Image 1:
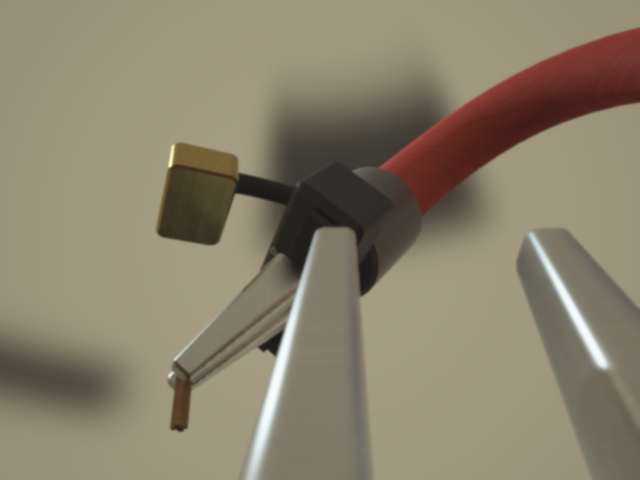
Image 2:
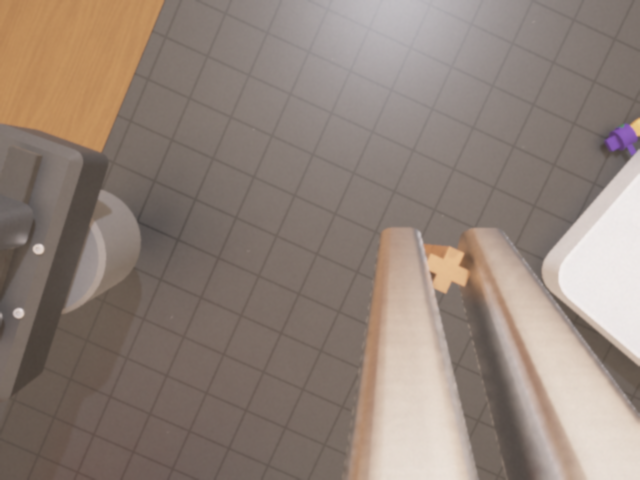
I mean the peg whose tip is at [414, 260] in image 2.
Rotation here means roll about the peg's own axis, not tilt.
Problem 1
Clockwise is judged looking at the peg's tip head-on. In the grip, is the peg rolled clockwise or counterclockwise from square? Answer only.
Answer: Counterclockwise
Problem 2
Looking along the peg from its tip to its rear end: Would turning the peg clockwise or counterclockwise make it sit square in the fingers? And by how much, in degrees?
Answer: Clockwise, 24 degrees
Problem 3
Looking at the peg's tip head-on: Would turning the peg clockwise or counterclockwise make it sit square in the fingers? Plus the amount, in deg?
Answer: Clockwise, 24 degrees
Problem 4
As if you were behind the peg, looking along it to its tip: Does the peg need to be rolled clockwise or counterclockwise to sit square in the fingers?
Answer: Counterclockwise
